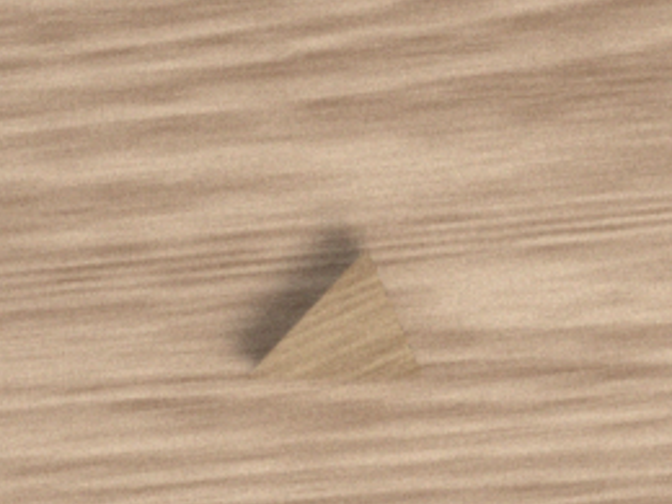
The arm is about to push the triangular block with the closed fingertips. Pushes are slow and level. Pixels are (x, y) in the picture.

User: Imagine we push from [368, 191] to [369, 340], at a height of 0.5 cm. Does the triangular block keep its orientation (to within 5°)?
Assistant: No
